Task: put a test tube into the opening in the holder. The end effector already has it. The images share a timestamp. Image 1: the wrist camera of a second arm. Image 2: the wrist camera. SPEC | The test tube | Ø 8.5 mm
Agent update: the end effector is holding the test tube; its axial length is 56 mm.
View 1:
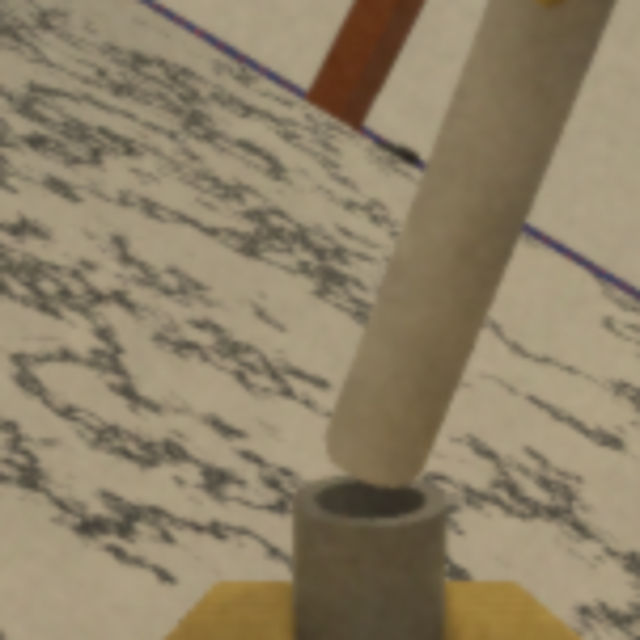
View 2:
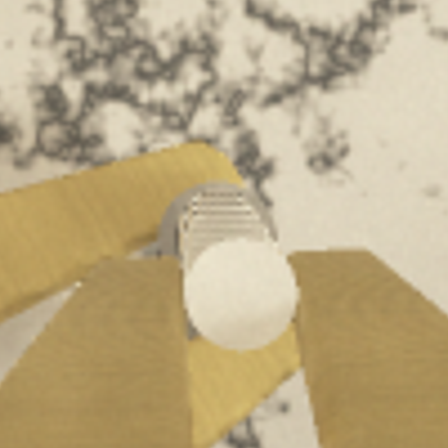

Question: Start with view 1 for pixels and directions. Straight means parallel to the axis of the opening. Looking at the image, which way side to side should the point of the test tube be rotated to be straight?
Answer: Right

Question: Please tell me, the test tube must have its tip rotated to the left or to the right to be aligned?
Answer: To the right.

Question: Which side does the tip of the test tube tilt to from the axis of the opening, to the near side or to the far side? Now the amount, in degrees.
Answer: far side, 10°

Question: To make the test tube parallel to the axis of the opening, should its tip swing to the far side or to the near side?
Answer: near side
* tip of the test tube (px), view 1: (370, 460)
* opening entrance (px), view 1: (370, 499)
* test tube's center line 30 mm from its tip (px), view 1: (502, 126)
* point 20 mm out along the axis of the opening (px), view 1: (373, 260)
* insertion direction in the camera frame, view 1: [0.00, 0.95, 0.31]
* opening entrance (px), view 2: (217, 238)
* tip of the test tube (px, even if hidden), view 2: (218, 229)
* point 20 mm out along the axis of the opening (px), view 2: (224, 182)
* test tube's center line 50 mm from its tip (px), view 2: (237, 285)
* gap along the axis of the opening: 0.0034 m
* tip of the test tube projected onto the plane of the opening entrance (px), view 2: (217, 238)
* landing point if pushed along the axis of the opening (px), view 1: (370, 499)
